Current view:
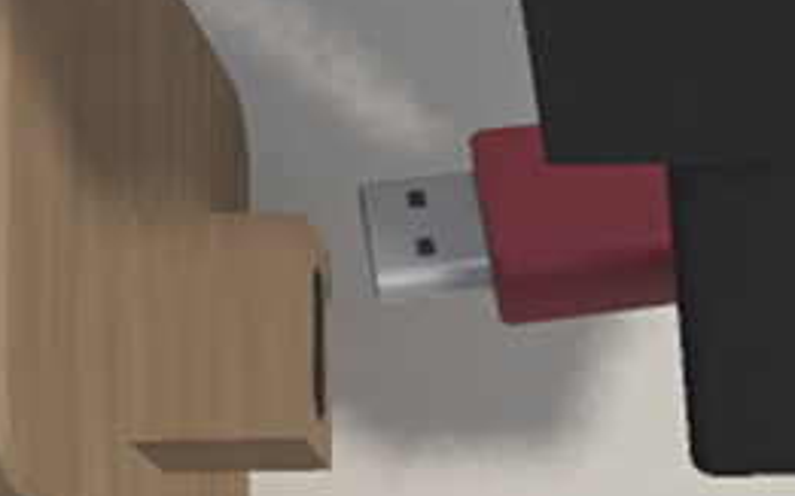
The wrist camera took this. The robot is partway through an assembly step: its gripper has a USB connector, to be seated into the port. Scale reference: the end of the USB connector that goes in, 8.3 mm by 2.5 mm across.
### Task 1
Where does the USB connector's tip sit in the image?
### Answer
(366, 244)

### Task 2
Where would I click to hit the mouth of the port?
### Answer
(318, 344)

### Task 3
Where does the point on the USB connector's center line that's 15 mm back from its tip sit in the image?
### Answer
(617, 213)

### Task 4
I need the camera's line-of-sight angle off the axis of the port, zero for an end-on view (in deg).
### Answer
79 degrees

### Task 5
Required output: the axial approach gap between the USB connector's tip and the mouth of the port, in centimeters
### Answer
0.29 cm

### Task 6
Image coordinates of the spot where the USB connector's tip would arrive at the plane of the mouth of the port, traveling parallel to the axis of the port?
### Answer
(317, 244)

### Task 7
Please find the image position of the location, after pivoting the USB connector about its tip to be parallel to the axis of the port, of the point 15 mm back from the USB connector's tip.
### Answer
(620, 239)

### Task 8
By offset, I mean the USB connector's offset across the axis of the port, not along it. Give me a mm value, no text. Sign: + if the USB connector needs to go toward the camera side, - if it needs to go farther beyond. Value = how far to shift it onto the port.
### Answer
1.6

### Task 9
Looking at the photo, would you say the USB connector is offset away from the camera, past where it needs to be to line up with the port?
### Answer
Yes

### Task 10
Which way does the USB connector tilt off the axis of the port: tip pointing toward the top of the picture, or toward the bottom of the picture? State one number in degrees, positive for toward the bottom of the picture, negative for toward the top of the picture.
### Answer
6

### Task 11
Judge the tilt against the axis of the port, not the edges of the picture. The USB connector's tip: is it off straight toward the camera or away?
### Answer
Toward, by 10°.

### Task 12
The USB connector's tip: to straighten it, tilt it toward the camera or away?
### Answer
Away, by 10°.

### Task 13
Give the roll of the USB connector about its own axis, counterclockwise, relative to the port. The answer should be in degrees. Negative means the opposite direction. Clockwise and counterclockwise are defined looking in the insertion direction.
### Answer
-20
